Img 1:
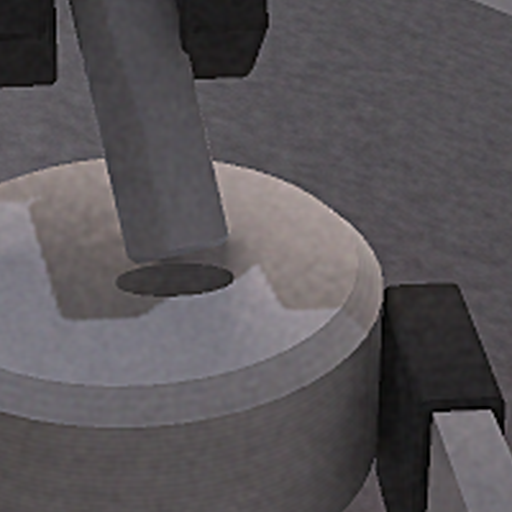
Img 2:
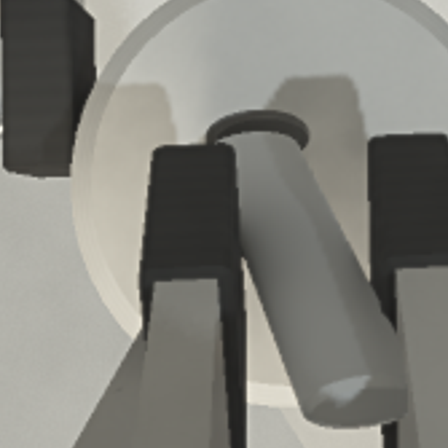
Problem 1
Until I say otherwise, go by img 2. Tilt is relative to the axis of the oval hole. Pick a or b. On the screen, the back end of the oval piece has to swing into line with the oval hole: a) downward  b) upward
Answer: b
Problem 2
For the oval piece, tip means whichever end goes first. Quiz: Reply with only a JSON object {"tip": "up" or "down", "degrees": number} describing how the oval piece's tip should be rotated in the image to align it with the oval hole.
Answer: {"tip": "down", "degrees": 24}
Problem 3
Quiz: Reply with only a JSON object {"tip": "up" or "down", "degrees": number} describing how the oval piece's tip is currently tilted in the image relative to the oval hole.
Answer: {"tip": "up", "degrees": 24}
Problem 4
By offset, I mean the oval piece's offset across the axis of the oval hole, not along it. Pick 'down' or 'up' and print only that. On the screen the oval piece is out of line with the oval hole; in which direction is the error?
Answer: down
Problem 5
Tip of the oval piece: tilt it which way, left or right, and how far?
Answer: 12° to the right
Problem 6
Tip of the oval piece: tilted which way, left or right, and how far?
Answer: 12° to the left
